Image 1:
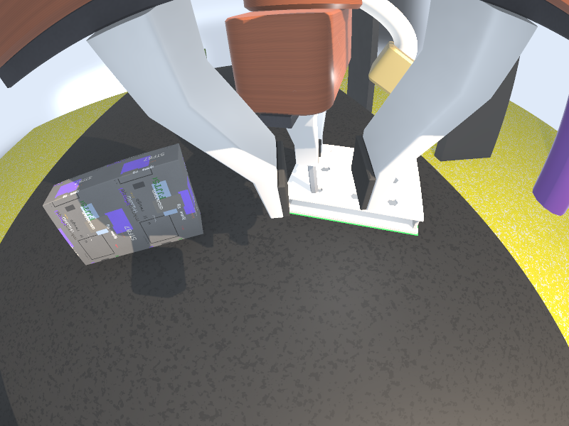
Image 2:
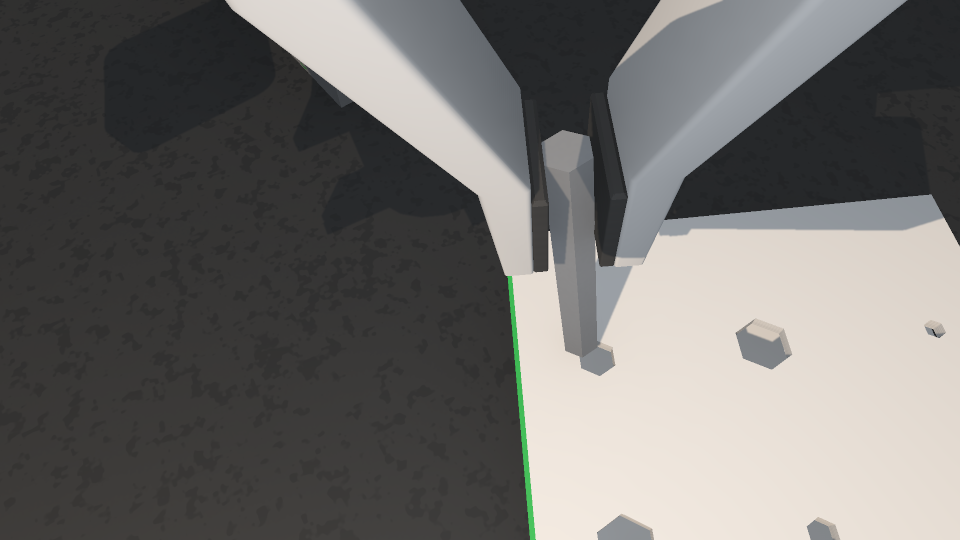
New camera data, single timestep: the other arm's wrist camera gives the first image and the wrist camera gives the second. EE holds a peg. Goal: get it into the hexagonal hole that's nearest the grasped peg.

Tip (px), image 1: (314, 190)
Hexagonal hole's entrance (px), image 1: (318, 189)
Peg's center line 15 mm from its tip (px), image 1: (313, 178)
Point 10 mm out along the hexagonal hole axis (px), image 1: (319, 181)
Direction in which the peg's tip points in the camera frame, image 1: [0.15, 0.62, 0.77]
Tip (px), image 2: (580, 341)
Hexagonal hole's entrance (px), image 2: (596, 357)
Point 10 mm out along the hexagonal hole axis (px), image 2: (601, 338)
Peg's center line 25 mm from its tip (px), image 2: (575, 275)
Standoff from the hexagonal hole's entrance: 0.001 m
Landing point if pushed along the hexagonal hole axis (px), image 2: (579, 341)
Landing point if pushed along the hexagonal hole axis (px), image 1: (314, 191)

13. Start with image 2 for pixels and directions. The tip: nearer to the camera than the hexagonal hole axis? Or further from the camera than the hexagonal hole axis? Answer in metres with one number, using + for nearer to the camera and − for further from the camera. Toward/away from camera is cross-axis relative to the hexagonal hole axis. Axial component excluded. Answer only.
-0.003

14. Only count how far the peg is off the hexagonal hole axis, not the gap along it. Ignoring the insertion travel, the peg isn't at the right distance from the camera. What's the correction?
Bring it closer to the camera.

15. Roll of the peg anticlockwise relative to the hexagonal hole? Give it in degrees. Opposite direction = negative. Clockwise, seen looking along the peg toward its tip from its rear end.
-1

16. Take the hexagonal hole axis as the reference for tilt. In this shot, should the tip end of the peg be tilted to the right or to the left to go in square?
It should be tilted to the left.

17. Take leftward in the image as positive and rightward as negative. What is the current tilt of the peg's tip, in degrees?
-5°

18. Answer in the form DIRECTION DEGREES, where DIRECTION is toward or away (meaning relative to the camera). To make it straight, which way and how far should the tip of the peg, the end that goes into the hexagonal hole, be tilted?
away 2

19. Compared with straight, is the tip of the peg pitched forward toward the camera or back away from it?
The tip is pitched forward toward the camera.

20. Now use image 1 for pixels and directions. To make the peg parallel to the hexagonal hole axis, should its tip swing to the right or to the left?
Left
